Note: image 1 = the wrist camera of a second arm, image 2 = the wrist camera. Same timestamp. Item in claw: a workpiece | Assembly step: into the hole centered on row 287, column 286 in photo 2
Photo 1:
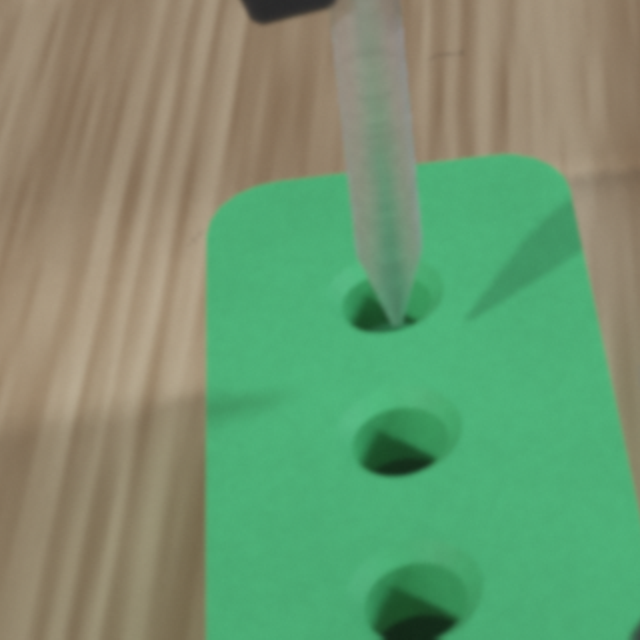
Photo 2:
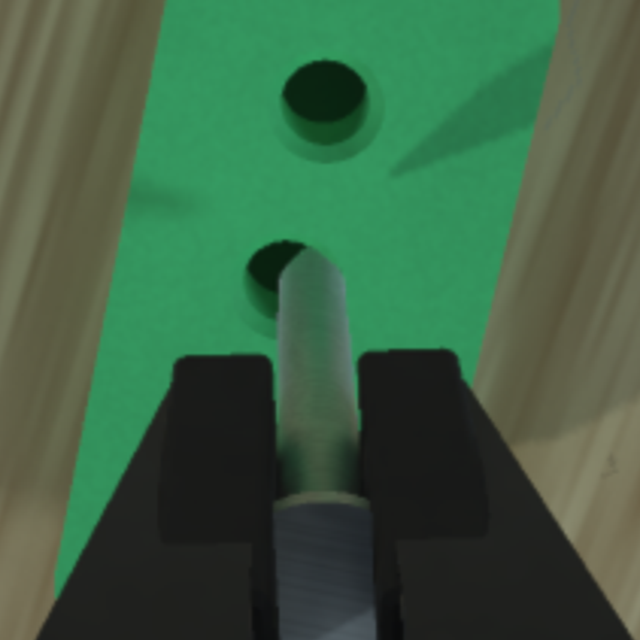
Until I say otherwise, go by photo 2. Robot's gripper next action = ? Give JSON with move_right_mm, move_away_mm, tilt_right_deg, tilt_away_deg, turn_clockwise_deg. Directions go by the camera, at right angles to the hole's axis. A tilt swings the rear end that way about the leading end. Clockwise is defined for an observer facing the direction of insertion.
{"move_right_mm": -1.9, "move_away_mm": 5.5, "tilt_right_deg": 0, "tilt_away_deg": 1, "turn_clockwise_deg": 0}
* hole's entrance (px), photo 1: (398, 430)
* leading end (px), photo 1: (397, 323)
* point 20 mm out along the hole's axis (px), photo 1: (379, 227)
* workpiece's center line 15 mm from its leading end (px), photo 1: (381, 166)
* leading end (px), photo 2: (310, 250)
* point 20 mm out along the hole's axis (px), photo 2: (288, 406)
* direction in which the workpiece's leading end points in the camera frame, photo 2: [0.06, -0.17, 0.98]
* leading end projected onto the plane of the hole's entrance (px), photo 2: (308, 222)
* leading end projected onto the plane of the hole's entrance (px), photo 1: (402, 376)
